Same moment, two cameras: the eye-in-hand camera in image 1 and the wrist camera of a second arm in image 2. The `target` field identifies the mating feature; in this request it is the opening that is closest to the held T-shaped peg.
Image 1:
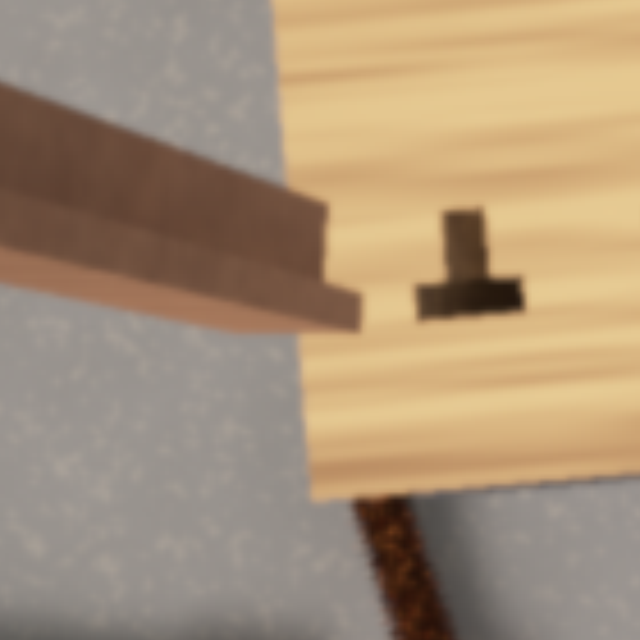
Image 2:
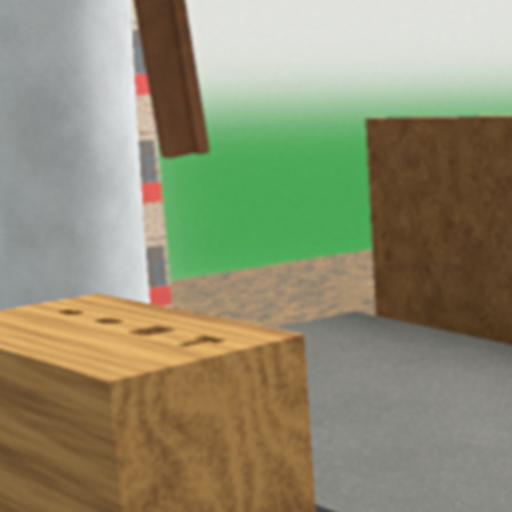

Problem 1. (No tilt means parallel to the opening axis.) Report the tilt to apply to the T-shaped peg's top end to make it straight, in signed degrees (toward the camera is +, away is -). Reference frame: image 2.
-7°
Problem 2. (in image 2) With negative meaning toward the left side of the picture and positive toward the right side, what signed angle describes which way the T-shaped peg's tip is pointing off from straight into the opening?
+5°
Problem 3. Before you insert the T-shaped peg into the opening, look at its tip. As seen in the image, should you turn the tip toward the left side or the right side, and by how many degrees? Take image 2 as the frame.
The left side, 5 degrees
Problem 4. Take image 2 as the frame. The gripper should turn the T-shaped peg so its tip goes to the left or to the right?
So the tip goes to the left.
